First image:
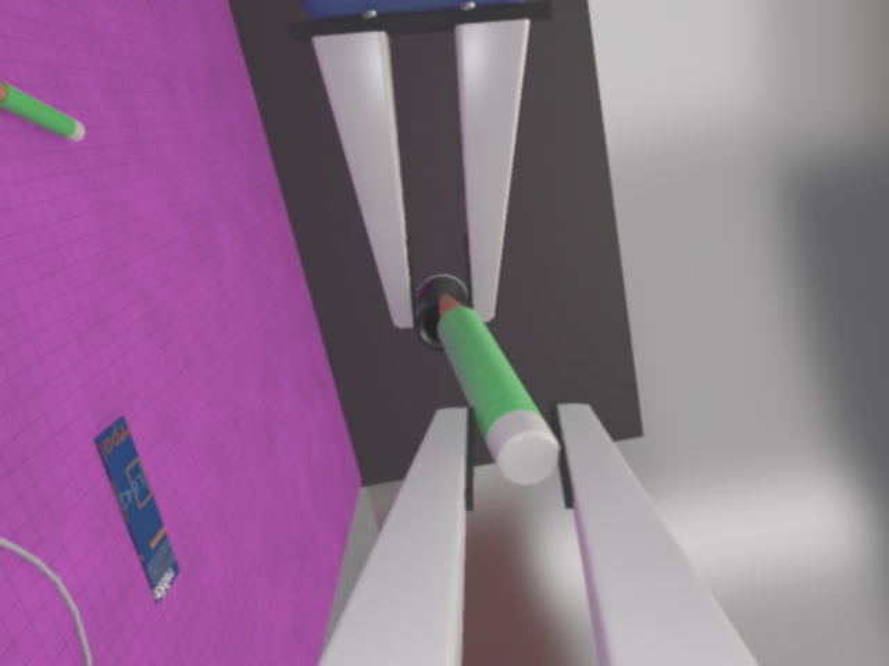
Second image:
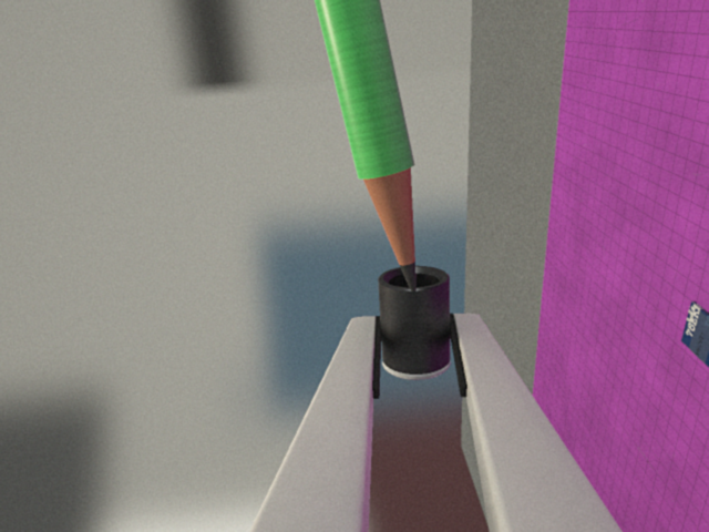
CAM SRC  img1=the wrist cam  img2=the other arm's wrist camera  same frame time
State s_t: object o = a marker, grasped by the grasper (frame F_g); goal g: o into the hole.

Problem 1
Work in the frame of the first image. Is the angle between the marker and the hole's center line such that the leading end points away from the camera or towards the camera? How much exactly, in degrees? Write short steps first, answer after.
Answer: Leading end at (441, 292)
50 mm back along its center line: (470, 347)
If it were straight, that would be at (442, 352)
The difference has a component of 2.9 px towards the camera
At about 2.87 px/mm, that's 2.9 / 2.87 = 1.0 mm
Its rear end leans asin(1.0 / 50) = 1° that way, so its leading end points away from the camera
Answer: away, 1°

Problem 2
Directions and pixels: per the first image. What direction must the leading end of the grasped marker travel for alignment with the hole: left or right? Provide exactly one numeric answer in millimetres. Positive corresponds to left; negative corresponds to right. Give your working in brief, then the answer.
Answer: Leading end at (441, 292), hole at (443, 327)
Gap along the axis ≈ 1.3 mm
Pushed straight in, it lands at (441, 291)
Its miss has a component of 1.2 px left
Scale that way ≈ 2.61 px/mm
Offset = 1.2 / 2.61 = 0.5 mm
Answer: -0.5

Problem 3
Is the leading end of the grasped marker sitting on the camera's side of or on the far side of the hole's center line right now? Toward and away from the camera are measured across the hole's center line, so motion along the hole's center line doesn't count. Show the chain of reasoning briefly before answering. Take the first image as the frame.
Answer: The first image: leading end at (441, 292), hole at (443, 327)
The second image: leading end at (413, 290), hole at (413, 276)
Let g be the gap along the axis, d the offset away from the first image's camera, and s the offset to the right in the first image
s ≈ -0.4 mm
In the first image it looks -12.9 mm out along the axis: 0.42 g + 0.91 d = -12.9
In the second image it looks -3.8 mm out along the axis: 0.94 g + 0.34 d + 0.01 s = -3.8
Solving: g = 1.3 mm, d = -14.8 mm
Answer: camera's side
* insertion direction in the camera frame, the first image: [-0.01, -0.43, 0.90]
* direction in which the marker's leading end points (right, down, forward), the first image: [-0.19, -0.40, 0.90]
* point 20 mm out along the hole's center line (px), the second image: (411, 212)
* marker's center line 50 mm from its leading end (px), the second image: (372, 109)
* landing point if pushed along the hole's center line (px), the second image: (413, 294)

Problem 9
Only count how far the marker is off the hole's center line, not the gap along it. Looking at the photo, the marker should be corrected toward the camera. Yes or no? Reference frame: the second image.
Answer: No

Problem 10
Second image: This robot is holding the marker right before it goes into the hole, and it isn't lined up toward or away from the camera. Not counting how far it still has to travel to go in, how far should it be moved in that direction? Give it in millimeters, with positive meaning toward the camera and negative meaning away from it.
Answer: -14.8 mm

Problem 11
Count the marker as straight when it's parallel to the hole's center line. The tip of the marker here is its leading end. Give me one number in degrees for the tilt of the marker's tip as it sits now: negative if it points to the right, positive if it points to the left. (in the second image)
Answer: -10°

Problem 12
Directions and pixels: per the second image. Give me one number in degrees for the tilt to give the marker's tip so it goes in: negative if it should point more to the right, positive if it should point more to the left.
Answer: +10°
